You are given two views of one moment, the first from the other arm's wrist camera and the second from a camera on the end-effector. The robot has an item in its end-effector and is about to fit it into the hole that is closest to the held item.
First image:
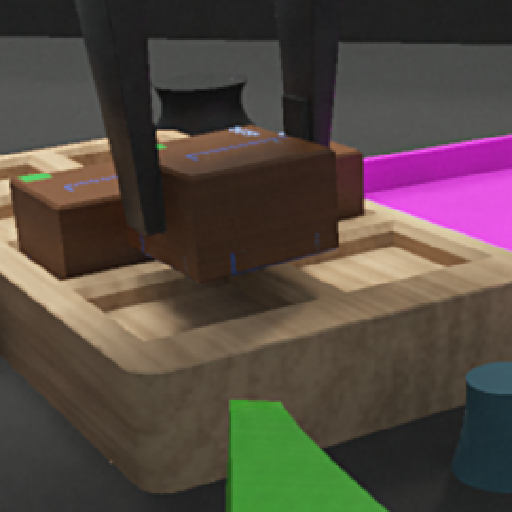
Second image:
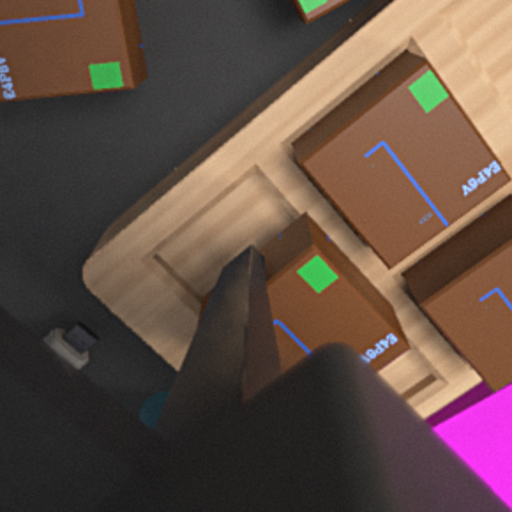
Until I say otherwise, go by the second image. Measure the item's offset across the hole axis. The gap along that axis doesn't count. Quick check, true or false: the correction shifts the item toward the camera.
True

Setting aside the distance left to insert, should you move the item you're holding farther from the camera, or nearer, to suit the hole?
Nearer

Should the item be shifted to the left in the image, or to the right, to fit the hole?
It should be shifted to the left.

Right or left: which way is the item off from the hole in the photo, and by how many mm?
Right, 11.8 mm

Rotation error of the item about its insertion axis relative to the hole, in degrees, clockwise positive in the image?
-1.6

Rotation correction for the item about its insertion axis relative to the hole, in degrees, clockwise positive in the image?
+1.6
